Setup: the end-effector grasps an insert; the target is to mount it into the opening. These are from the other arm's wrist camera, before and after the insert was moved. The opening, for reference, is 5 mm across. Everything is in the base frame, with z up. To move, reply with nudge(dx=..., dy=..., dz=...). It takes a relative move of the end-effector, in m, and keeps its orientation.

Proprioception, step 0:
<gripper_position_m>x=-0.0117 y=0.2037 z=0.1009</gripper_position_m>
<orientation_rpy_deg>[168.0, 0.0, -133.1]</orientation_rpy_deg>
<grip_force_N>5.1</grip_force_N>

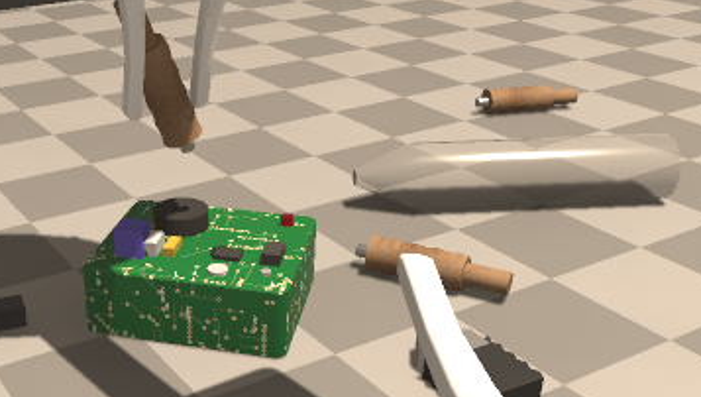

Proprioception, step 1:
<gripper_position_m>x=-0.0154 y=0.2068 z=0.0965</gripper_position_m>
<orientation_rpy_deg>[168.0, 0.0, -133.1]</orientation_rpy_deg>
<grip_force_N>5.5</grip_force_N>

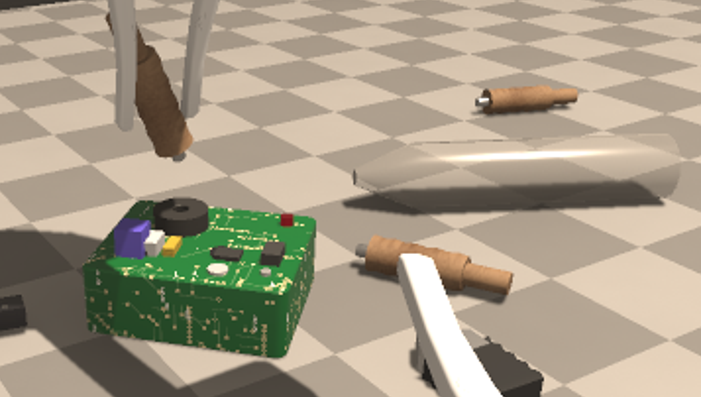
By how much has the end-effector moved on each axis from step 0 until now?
x=-0.0037 y=0.0031 z=-0.0044
